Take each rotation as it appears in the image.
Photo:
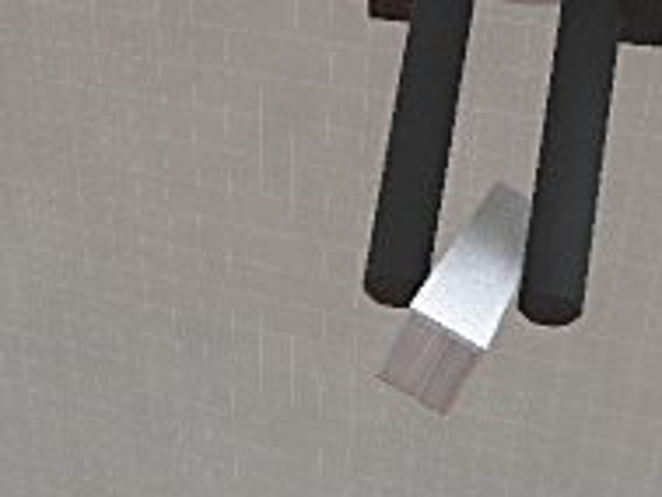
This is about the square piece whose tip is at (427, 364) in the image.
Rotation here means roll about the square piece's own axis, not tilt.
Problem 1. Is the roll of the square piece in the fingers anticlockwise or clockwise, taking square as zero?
clockwise
